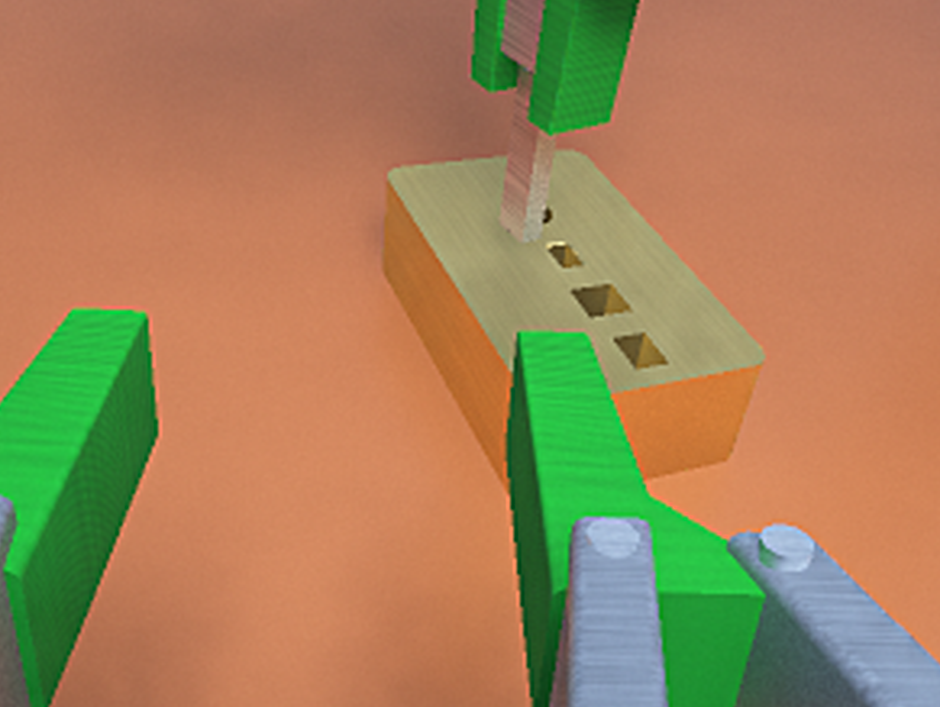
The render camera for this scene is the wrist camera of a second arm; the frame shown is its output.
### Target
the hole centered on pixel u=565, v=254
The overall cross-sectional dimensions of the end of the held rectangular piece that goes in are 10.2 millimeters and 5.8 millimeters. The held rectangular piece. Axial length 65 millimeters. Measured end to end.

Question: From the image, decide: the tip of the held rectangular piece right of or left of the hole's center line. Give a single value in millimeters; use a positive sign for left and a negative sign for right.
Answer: 13
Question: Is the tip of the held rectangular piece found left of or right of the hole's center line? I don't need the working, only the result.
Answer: Left
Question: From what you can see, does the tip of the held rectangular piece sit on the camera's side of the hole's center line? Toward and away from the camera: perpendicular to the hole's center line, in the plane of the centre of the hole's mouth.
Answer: Yes
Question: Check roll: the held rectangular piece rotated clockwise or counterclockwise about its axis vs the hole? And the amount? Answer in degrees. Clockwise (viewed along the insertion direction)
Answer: Unclear from this view: somewhere between 5° clockwise and 31° counterclockwise. I'd look again from closer, or from another side.
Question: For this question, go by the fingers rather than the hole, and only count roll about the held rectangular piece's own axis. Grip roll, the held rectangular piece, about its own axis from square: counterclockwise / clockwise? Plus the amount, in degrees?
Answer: Unclear from this view: somewhere between 13° clockwise and 24° counterclockwise. I'd look again from closer, or from another side.
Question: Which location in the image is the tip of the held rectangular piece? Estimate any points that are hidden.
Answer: (519, 232)
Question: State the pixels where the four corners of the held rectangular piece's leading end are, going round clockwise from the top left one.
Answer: (498, 224), (517, 219), (540, 239), (521, 244)
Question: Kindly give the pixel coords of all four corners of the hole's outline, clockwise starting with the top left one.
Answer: (546, 245), (567, 242), (584, 264), (563, 267)
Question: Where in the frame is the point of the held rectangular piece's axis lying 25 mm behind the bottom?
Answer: (532, 142)
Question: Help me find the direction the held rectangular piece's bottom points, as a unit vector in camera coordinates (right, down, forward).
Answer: [-0.10, 0.75, 0.65]
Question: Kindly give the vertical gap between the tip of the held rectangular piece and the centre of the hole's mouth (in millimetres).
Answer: 8 mm
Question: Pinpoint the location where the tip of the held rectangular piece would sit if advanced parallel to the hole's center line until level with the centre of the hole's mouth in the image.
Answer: (515, 260)
